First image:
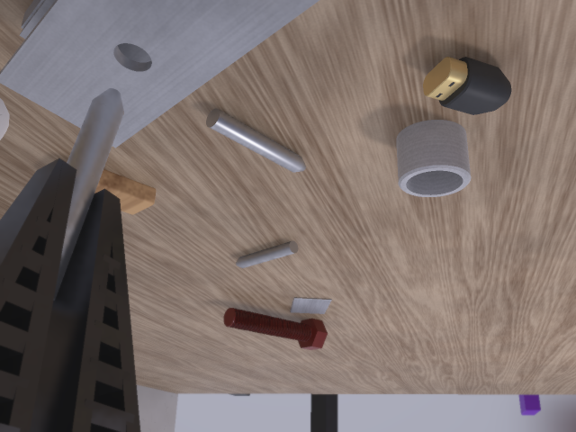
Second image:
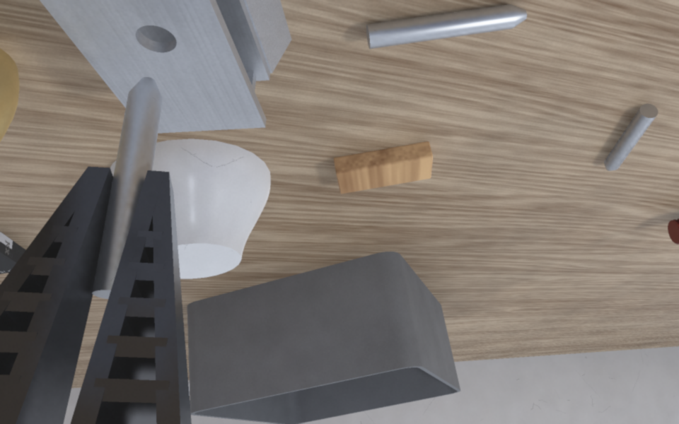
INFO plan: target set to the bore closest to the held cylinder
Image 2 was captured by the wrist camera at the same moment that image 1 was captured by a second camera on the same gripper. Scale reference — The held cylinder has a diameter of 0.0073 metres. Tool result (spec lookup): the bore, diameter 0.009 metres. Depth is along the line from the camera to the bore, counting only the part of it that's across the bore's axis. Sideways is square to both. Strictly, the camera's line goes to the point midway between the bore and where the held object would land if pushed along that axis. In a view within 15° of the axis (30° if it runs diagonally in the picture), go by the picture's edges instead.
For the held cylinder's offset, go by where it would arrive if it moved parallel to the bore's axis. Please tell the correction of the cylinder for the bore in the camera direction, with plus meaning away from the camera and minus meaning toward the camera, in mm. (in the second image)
-2 mm

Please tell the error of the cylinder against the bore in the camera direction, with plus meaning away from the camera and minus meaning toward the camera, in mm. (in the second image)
+2 mm

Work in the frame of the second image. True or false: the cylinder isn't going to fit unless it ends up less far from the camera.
True
